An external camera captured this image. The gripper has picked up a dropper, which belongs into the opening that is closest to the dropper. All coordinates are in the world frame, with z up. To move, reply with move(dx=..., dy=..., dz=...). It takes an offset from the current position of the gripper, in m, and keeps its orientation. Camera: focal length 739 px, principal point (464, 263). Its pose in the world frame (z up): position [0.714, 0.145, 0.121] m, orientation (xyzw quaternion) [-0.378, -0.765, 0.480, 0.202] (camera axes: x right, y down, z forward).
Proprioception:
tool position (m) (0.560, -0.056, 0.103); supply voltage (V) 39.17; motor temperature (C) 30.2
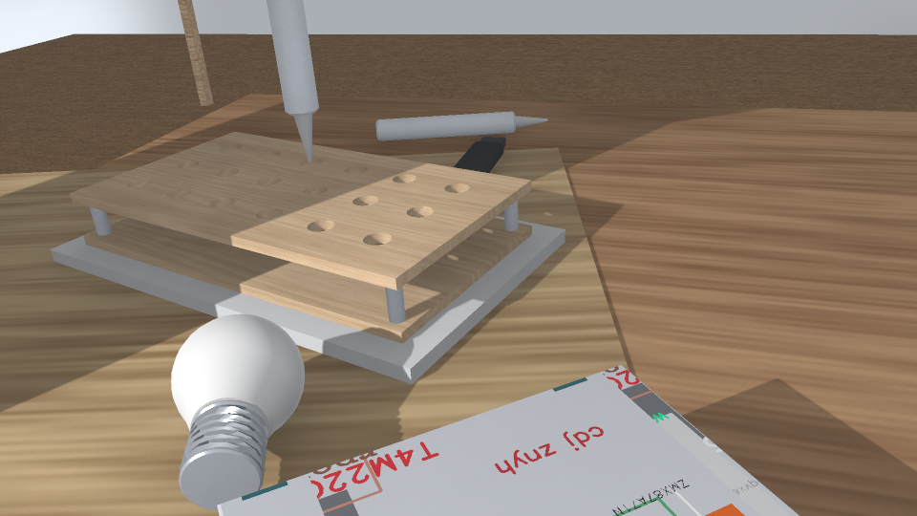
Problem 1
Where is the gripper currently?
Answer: (0.560, -0.056, 0.103)
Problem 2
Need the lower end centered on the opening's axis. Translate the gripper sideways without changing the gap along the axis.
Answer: move(dx=-0.001, dy=-0.001, dz=0.000)
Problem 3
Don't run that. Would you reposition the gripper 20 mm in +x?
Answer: move(dx=0.020, dy=0.000, dz=0.000)
